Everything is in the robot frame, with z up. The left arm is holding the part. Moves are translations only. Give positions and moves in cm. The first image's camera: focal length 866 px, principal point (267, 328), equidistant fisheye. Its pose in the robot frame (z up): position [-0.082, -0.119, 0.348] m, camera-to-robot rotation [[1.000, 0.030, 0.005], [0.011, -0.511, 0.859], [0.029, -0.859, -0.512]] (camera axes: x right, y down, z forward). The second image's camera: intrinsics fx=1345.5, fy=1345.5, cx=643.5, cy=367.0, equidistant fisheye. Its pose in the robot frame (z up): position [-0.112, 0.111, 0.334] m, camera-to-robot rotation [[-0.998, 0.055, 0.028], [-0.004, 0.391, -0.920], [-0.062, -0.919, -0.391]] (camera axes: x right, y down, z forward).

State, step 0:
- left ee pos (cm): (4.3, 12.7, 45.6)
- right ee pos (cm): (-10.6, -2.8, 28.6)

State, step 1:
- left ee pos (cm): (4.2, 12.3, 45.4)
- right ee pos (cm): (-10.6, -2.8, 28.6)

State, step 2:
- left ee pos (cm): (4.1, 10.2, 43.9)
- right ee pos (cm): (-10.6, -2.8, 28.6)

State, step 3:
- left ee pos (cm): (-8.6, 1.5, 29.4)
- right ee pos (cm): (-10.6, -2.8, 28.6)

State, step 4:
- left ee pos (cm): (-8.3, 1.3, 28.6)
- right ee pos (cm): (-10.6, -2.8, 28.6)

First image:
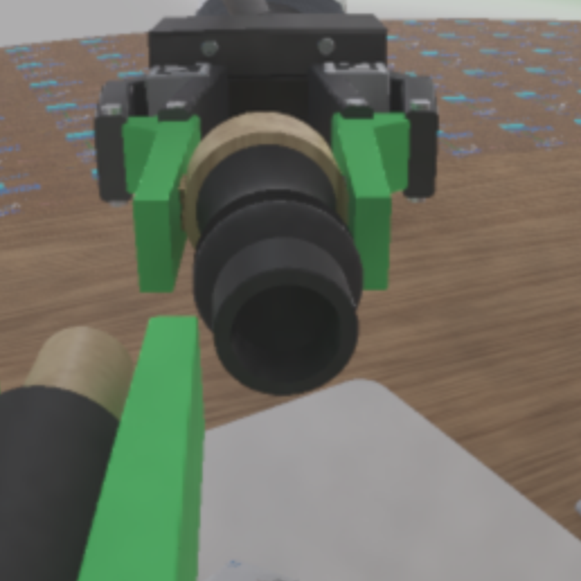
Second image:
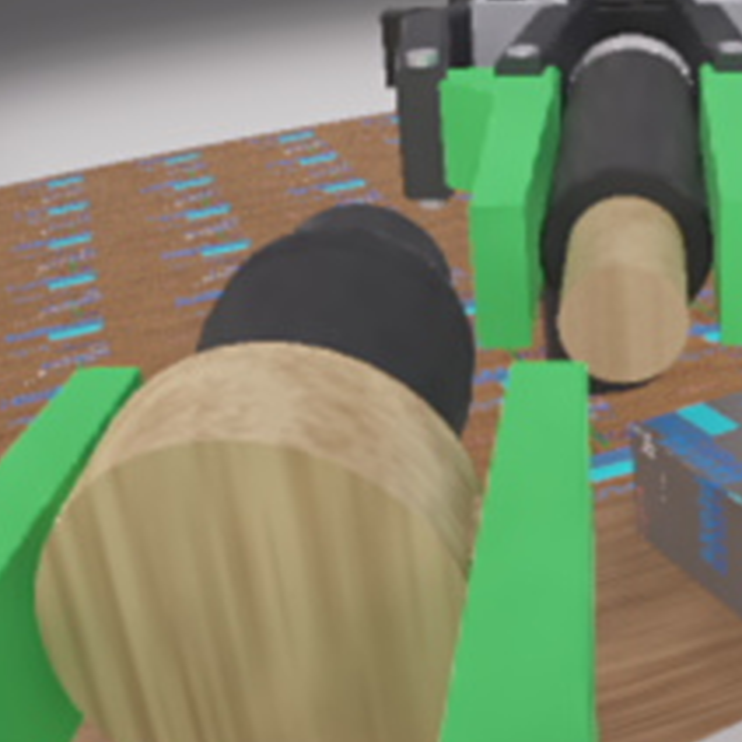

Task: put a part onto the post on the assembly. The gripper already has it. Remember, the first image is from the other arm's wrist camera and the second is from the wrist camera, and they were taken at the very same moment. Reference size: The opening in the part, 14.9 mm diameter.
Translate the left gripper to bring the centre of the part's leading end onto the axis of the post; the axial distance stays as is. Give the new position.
(-11.0, 1.3, 28.0)

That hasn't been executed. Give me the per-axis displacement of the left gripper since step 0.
(-12.6, -11.4, -17.0)
